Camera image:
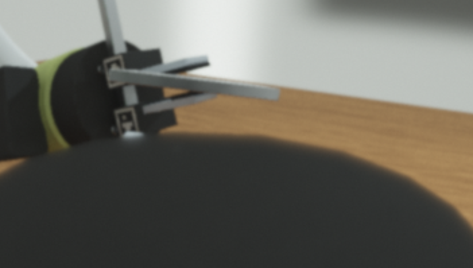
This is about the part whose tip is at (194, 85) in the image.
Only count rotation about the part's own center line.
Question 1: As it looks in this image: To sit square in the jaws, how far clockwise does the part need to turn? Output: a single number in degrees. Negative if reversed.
-19.6
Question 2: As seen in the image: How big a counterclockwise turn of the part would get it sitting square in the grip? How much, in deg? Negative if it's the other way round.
+19.6
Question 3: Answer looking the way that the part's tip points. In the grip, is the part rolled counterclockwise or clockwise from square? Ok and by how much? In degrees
19.6° counterclockwise
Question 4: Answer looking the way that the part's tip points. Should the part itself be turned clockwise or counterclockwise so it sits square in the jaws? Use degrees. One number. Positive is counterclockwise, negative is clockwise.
-19.6
